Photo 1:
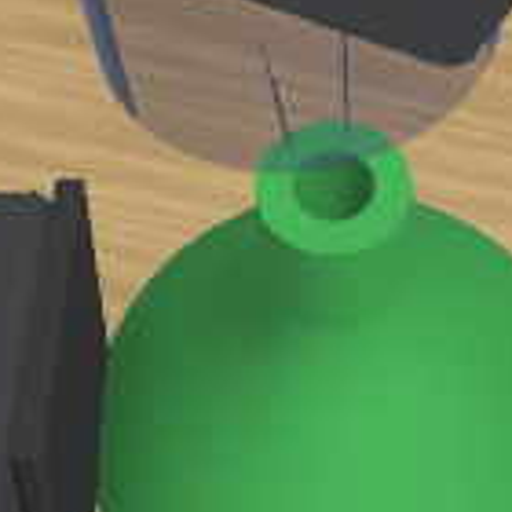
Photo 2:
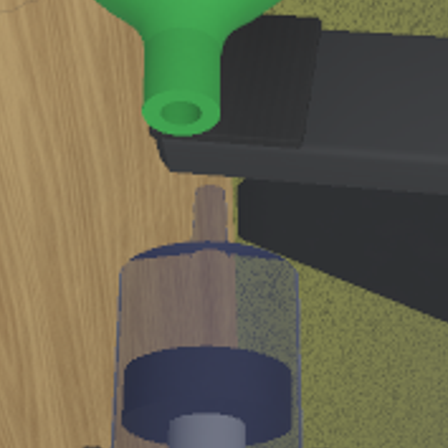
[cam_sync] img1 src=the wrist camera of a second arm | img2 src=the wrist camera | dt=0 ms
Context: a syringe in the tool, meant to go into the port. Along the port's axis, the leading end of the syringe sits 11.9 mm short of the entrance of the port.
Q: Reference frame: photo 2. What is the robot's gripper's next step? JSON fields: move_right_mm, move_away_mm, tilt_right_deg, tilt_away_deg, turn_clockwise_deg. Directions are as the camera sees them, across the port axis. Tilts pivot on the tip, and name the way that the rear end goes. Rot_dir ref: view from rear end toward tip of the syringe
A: {"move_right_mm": -3.9, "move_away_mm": -0.2, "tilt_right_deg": 0, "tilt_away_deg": -3, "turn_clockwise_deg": 0}
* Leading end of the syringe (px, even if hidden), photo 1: (316, 131)
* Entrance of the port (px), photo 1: (333, 185)
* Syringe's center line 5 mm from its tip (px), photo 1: (309, 80)
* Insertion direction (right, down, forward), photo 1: [0.02, 0.66, 0.75]
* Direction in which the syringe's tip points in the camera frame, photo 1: [0.07, 0.67, 0.74]
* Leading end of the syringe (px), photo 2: (210, 192)
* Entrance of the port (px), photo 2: (181, 113)
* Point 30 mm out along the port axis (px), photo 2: (175, 320)
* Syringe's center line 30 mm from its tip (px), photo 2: (207, 421)
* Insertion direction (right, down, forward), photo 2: [0.01, -0.87, 0.49]
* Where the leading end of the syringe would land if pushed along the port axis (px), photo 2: (211, 114)
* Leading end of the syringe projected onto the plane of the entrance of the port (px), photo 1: (321, 237)
